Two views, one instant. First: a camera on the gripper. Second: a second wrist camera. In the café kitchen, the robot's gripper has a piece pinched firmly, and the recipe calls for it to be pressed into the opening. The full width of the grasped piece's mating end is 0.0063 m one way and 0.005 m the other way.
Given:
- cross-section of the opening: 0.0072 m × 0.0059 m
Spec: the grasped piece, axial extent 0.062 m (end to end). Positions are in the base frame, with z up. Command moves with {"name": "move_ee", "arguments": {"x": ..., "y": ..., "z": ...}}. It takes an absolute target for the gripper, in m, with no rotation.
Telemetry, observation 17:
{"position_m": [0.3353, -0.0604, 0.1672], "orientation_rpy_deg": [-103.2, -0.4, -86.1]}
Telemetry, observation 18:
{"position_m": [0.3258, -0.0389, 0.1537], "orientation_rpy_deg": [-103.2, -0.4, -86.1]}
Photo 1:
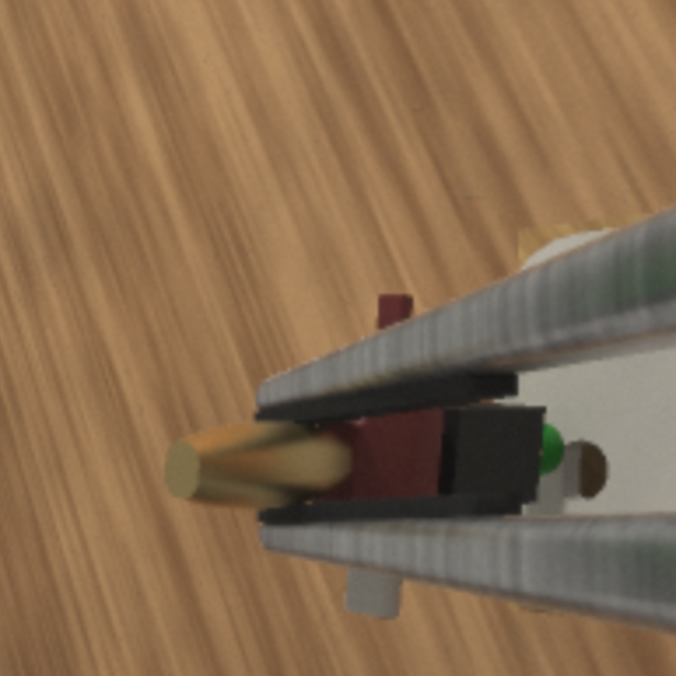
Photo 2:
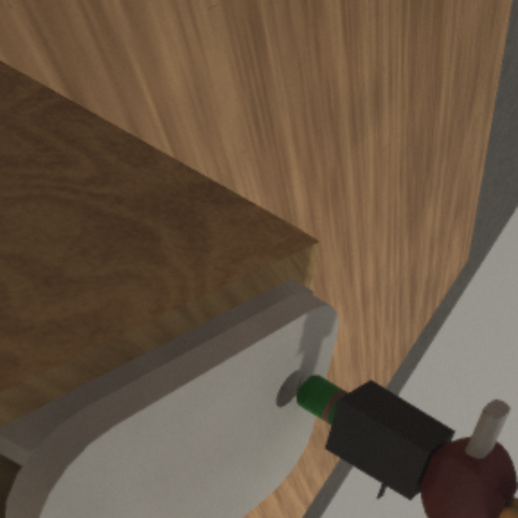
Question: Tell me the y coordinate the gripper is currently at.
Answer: -0.0389
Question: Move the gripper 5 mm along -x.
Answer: {"name": "move_ee", "arguments": {"x": 0.3208, "y": -0.0389, "z": 0.1537}}
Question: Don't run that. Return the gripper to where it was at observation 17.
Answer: {"name": "move_ee", "arguments": {"x": 0.3353, "y": -0.0604, "z": 0.1672}}
